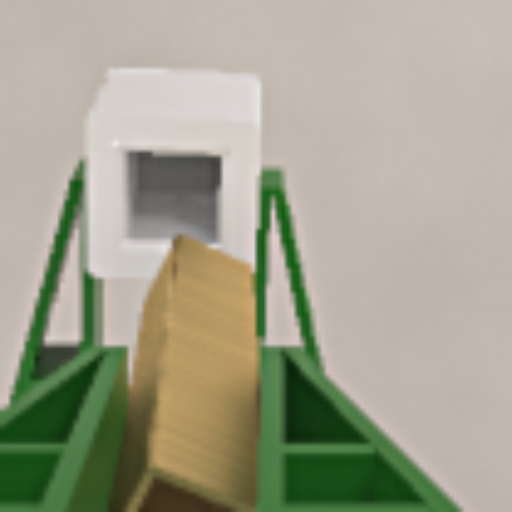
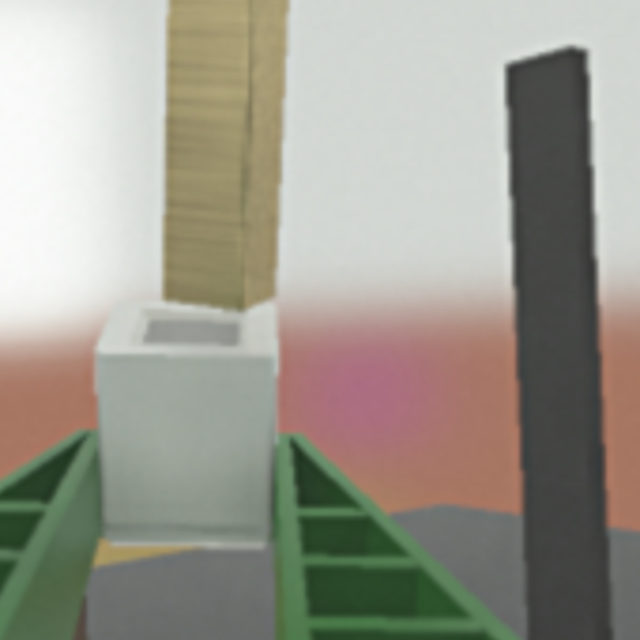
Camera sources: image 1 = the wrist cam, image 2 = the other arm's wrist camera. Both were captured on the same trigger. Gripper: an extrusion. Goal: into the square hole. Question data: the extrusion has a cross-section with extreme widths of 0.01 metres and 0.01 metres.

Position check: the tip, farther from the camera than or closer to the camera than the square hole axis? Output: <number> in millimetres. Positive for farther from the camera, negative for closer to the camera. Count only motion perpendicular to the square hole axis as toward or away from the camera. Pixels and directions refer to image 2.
-8.6

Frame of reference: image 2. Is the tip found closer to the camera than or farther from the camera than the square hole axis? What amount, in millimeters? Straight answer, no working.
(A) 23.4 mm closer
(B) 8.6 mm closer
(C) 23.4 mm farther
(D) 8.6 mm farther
B

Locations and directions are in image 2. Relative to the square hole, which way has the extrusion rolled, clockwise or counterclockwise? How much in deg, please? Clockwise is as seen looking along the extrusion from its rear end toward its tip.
clockwise, 23°

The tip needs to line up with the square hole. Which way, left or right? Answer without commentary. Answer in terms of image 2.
left

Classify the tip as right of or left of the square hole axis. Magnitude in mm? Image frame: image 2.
right, 3.2 mm

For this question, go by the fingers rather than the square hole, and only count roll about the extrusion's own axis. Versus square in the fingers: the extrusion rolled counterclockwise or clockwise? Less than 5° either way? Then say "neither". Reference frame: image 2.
clockwise

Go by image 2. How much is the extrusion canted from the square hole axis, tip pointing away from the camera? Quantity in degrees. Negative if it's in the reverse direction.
-5

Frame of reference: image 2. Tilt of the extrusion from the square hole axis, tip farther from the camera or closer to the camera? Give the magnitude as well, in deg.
closer, 5°

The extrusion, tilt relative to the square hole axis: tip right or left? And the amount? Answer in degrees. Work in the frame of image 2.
left, 1°

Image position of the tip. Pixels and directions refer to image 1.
(198, 285)

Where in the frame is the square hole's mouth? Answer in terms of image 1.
(172, 200)

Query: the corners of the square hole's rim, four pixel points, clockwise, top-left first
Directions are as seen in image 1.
(124, 153), (221, 157), (218, 246), (123, 242)

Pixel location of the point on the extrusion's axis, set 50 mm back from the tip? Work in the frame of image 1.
(187, 463)

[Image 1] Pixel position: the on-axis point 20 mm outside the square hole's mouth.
(161, 261)

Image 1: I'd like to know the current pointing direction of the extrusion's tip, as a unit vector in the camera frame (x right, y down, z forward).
[-0.05, -0.28, 0.96]

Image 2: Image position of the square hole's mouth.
(191, 326)

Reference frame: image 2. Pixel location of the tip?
(219, 298)

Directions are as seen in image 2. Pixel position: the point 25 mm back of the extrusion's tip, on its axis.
(227, 67)

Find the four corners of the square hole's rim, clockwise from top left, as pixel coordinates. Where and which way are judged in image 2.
(148, 311), (239, 313), (237, 342), (139, 340)

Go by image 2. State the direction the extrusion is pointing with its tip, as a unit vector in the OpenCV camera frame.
[-0.04, 0.97, 0.24]

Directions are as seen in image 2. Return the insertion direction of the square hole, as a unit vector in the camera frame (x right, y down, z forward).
[-0.02, 0.95, 0.32]

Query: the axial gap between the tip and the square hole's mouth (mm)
6.1 mm

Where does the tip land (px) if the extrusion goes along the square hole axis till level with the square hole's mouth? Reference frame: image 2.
(219, 350)

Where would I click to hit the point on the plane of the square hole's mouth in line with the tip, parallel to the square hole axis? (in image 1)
(200, 267)
